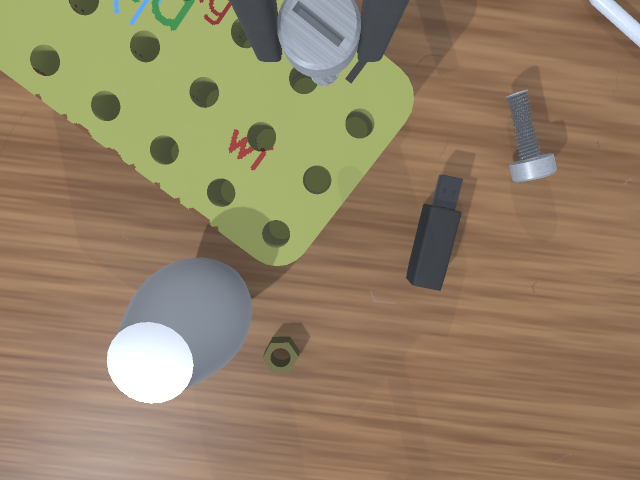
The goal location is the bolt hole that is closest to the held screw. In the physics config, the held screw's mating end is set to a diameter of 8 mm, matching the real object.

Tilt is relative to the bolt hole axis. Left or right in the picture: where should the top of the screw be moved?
Right
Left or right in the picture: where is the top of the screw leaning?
Left
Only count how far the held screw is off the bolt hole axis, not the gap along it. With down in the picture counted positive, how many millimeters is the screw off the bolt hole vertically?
1.3 mm
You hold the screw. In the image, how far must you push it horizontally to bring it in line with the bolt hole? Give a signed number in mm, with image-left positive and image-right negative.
+5.8 mm
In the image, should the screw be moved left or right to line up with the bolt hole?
Left
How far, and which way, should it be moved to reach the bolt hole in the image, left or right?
5.8 mm left
